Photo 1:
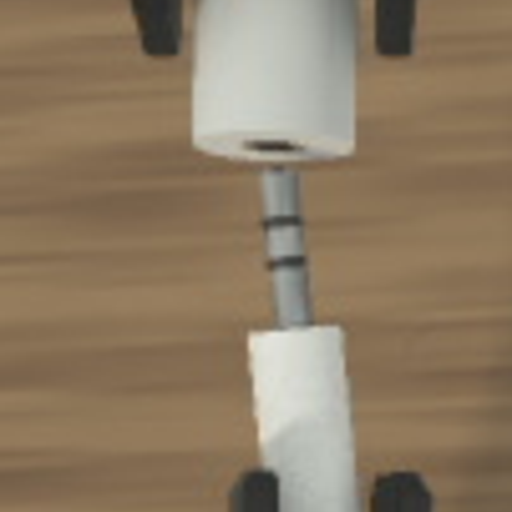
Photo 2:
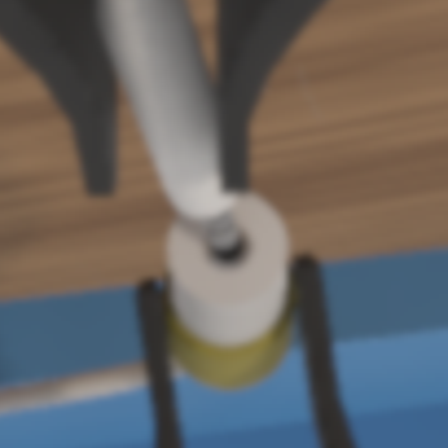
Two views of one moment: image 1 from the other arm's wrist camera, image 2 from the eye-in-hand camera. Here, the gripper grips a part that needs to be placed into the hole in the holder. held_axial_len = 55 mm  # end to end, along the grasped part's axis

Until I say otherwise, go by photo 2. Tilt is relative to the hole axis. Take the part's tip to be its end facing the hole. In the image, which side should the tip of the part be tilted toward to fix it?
Left

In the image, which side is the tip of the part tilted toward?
Right

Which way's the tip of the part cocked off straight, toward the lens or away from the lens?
Toward

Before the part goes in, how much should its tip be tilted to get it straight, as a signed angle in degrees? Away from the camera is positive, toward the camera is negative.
+3°
